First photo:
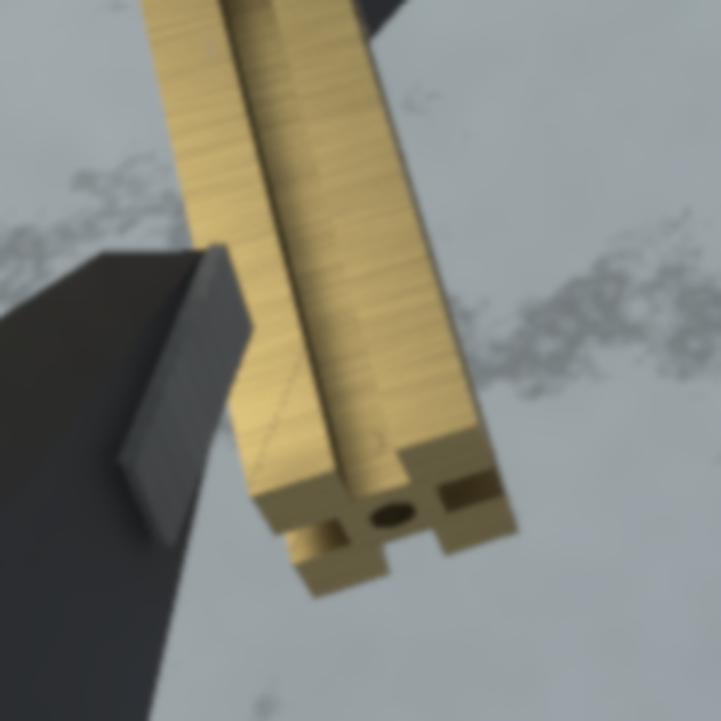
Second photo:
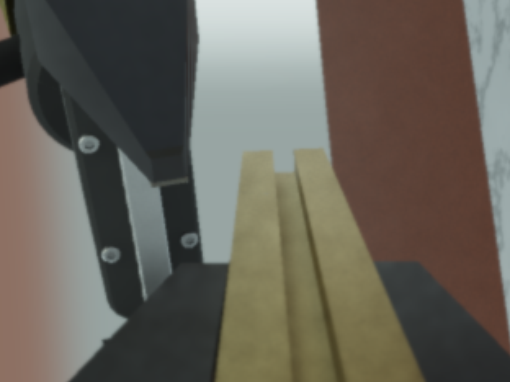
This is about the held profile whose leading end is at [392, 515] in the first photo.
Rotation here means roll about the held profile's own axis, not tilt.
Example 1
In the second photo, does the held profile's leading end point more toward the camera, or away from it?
Away
